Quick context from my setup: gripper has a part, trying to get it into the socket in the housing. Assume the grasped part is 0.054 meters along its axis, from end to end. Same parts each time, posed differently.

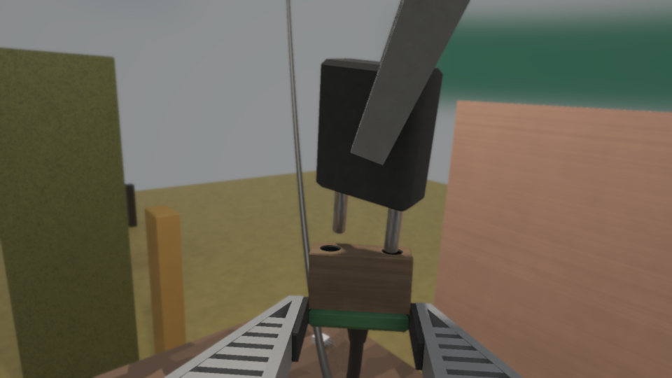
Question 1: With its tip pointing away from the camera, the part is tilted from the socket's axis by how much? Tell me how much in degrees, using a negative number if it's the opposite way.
12
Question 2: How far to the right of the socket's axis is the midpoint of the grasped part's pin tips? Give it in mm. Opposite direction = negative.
0.7
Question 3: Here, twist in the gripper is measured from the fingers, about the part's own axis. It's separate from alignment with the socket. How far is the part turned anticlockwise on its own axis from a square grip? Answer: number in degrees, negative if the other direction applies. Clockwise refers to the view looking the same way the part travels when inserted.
-30
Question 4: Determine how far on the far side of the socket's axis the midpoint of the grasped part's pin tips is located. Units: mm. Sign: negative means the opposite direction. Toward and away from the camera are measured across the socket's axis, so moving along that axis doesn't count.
3.5
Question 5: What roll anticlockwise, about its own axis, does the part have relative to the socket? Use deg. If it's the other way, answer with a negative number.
-30
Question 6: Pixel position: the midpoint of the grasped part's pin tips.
(363, 240)

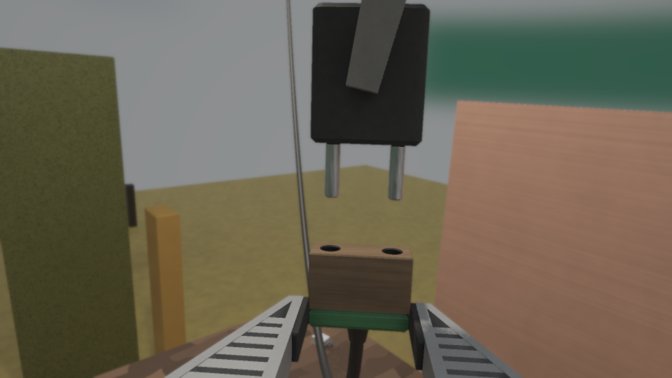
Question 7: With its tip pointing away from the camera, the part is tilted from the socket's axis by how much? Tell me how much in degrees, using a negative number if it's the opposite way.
0
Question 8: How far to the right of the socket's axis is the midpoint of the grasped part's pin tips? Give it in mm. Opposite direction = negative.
0.0
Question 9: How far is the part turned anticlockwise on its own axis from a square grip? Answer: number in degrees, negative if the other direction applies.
0
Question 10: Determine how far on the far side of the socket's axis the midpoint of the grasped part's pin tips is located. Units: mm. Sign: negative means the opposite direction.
0.0
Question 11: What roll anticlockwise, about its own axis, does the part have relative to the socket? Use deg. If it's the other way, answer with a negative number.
0
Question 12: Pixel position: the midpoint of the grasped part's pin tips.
(363, 198)

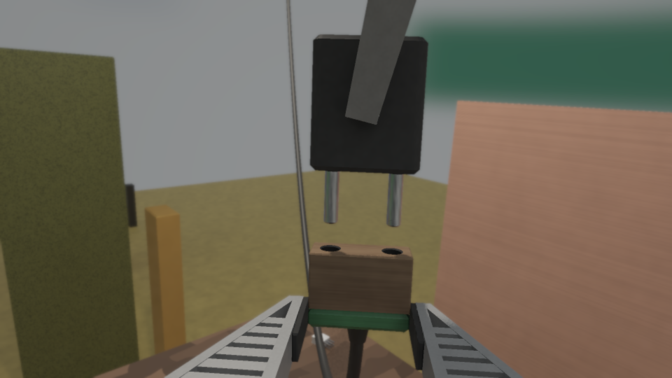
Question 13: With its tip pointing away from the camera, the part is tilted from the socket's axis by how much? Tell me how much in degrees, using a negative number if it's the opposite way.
-1
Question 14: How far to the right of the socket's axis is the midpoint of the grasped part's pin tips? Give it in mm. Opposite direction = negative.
-0.1
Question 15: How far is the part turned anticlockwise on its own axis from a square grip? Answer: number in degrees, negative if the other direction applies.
0
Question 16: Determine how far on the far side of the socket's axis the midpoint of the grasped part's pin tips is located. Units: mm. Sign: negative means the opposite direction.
-0.1
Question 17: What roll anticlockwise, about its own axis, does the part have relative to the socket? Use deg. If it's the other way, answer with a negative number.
0
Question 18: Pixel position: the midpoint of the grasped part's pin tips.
(361, 224)

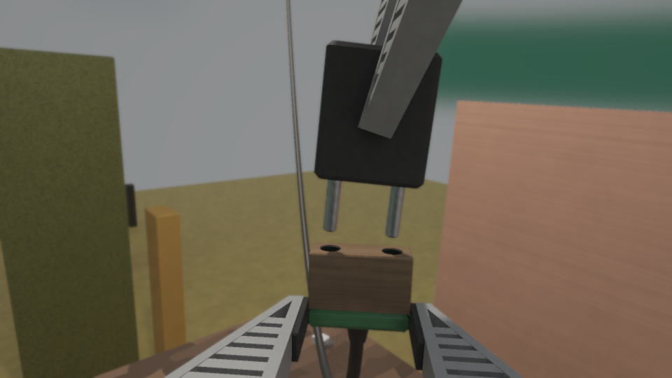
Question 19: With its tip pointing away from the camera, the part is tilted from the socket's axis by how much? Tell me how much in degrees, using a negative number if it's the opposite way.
1
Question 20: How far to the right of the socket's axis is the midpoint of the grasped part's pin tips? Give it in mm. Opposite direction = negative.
-0.4
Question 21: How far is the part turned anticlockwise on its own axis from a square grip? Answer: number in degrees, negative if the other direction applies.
-3
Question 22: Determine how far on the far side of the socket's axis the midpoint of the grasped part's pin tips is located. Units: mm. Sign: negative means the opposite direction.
-0.5
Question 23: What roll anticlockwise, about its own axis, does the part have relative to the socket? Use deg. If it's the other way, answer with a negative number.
5
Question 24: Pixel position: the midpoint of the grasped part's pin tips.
(360, 233)

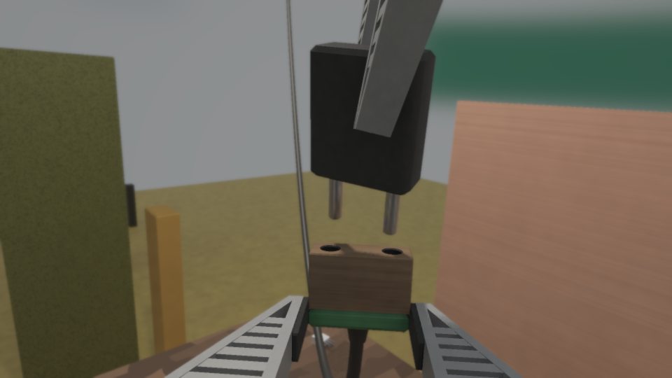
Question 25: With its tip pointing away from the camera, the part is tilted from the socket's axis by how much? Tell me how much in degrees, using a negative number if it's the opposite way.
16
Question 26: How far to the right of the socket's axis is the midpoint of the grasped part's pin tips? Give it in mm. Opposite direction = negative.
-0.2
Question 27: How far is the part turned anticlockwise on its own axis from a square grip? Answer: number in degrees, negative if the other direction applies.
-30
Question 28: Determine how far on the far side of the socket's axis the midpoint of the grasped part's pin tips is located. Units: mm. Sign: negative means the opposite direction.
5.7
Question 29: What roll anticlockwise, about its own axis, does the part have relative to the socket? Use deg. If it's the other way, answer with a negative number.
-23
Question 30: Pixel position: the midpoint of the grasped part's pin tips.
(361, 224)
